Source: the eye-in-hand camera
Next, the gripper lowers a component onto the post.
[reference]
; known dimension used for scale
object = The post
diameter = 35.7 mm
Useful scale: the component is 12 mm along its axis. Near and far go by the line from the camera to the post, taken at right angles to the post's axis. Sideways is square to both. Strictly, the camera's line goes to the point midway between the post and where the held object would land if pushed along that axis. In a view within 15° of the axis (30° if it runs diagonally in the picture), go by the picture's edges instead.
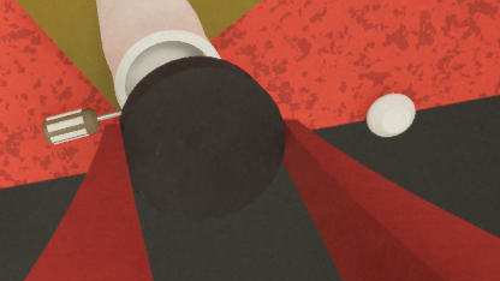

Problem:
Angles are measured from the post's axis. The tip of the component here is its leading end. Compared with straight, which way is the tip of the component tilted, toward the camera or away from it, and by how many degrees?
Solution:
Away from the camera, 5.1°
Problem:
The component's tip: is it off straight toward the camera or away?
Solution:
Away, by 5.1°.
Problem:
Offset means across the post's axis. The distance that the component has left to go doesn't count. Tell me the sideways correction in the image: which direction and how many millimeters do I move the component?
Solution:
Left, 1.3 mm
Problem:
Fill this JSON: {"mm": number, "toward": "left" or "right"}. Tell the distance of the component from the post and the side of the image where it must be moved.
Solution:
{"mm": 1.3, "toward": "left"}
